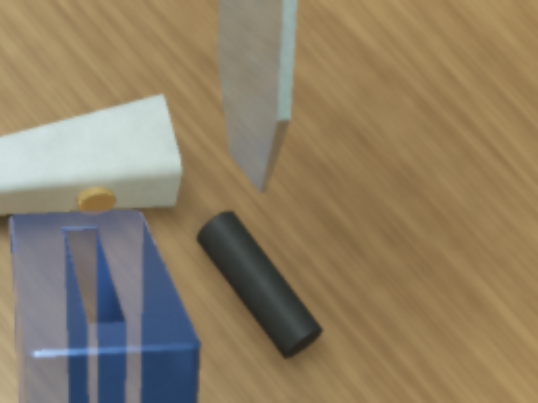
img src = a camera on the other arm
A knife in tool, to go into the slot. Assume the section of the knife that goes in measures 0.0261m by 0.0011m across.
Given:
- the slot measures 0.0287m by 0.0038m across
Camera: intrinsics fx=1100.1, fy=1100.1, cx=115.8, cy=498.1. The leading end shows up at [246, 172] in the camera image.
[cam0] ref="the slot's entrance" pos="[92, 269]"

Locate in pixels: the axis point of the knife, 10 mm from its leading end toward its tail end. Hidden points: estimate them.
[250, 64]

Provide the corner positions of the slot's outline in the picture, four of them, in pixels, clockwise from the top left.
[64, 227], [96, 226], [126, 320], [87, 322]

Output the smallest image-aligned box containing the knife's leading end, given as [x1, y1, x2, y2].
[229, 153, 265, 192]

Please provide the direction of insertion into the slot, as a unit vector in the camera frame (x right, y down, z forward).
[0.00, 0.85, 0.53]

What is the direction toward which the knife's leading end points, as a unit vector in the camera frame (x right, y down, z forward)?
[0.03, 0.85, 0.53]

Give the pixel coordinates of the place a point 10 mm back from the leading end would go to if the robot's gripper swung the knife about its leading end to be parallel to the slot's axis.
[253, 64]

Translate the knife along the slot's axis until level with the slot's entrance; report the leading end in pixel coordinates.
[239, 286]

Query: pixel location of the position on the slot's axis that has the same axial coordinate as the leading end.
[91, 158]

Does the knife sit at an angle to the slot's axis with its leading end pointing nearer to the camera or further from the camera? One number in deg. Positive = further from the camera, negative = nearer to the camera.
0

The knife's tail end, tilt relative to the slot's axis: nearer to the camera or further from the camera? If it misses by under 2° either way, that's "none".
none

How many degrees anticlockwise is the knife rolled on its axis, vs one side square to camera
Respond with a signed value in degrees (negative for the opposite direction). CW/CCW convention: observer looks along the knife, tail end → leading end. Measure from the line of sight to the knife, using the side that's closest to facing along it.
13

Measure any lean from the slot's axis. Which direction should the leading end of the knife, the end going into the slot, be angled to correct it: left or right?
left

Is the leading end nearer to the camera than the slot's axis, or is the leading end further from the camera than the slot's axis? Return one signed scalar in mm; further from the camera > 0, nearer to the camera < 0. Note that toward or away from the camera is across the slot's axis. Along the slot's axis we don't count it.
-4.2

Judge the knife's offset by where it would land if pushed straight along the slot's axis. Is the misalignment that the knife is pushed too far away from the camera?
No
